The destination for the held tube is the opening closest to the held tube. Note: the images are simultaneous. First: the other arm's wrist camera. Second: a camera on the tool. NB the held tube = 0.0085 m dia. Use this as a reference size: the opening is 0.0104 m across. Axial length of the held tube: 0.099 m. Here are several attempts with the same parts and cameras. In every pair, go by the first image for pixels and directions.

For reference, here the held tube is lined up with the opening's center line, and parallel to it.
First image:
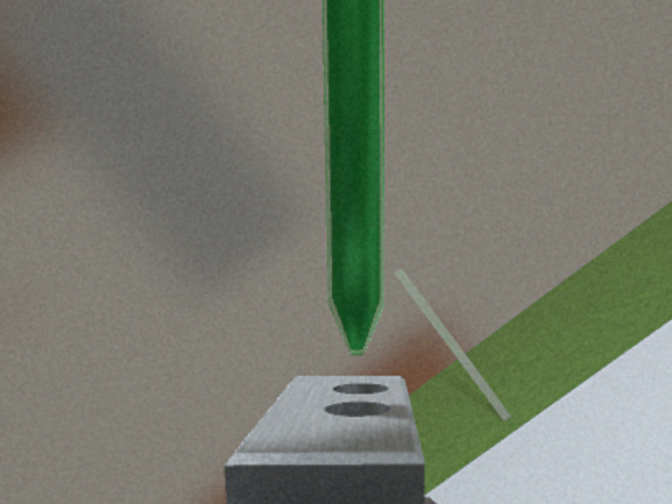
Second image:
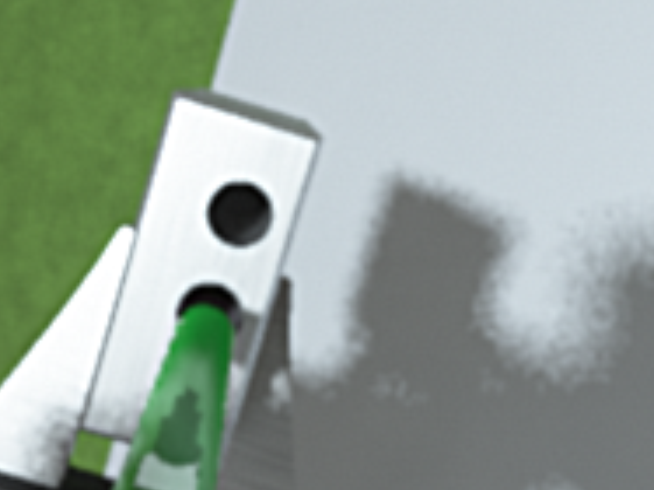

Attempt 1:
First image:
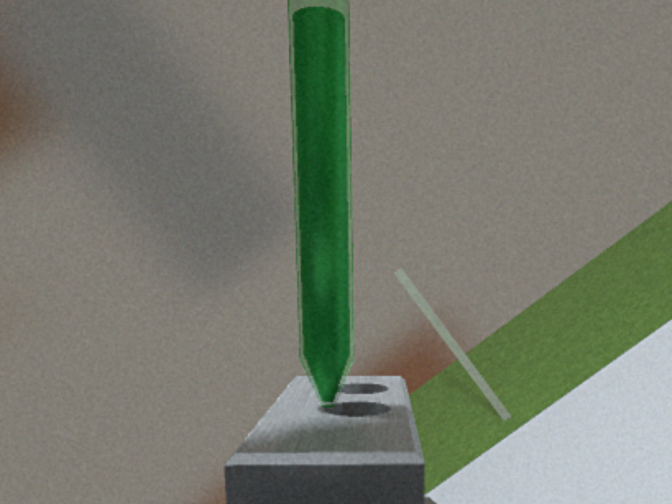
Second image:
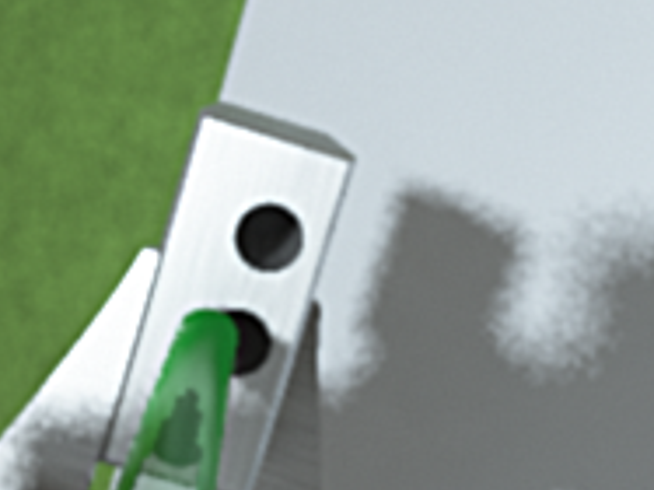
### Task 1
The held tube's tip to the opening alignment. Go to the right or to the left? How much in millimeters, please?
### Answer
Right, 4.6 mm
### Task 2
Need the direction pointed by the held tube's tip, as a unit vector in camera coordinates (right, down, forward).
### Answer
[0.00, 0.98, 0.19]
